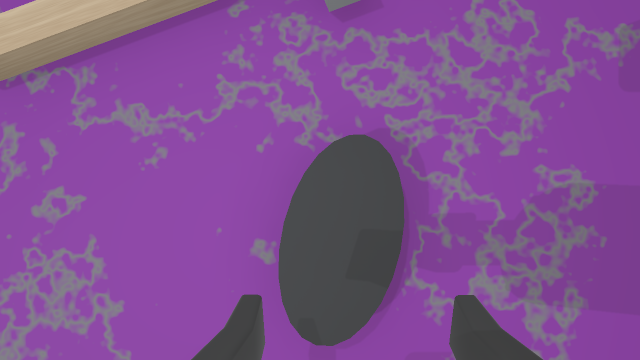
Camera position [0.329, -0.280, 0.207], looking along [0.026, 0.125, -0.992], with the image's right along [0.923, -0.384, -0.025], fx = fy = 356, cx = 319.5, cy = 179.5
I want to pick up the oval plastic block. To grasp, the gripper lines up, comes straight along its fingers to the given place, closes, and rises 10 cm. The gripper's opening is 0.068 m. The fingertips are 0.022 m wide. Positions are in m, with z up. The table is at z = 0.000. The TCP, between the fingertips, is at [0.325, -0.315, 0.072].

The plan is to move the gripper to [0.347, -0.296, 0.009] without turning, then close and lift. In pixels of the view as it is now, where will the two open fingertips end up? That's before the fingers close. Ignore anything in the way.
[308, 240] and [433, 240]

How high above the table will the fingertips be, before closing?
0.009 m

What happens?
A finger hits the oval plastic block on the way in.
